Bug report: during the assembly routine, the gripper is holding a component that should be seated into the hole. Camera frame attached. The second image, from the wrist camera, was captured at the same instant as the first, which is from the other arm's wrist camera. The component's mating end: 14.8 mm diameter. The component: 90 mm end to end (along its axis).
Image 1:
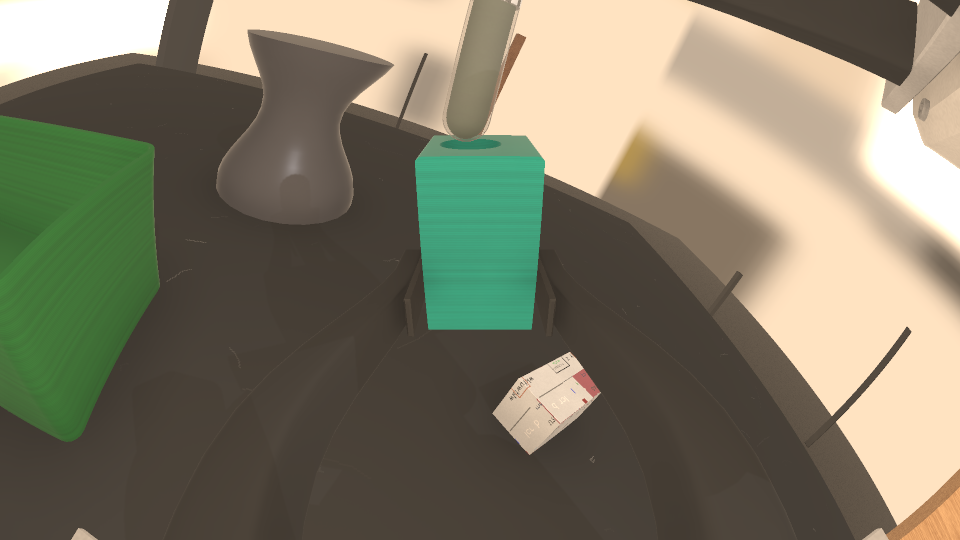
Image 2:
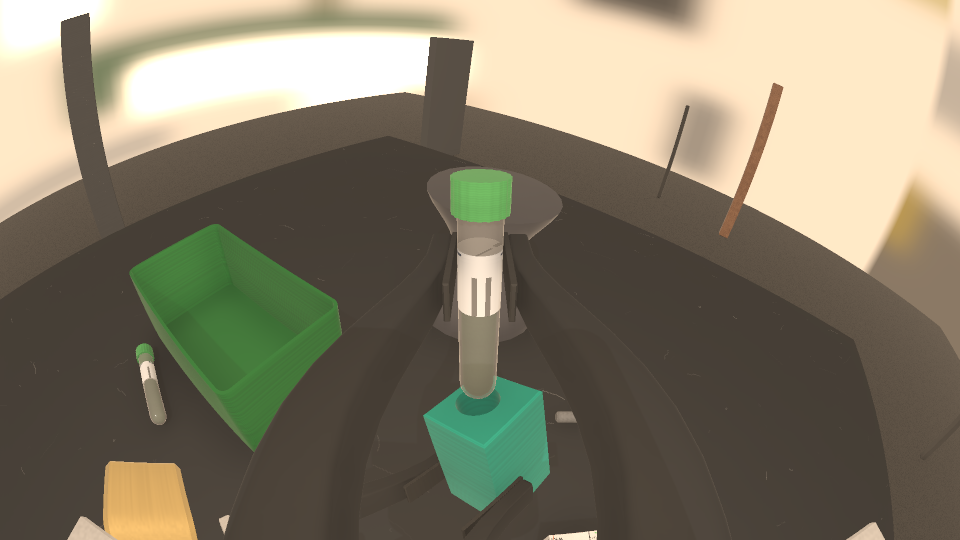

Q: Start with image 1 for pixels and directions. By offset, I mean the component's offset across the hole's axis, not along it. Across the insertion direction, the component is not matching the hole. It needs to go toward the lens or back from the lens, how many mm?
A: Toward the lens, 3.6 mm.

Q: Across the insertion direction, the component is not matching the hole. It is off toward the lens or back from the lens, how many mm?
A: Back from the lens, 3.6 mm.

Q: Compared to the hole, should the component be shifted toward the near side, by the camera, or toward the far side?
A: Toward the near side, 3.6 mm.

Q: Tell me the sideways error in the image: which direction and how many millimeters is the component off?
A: Left, 2.9 mm

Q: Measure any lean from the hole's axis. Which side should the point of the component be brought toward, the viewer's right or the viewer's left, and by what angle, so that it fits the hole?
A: The viewer's right, 13°

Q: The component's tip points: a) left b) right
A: a

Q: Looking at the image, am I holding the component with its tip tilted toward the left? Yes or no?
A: Yes
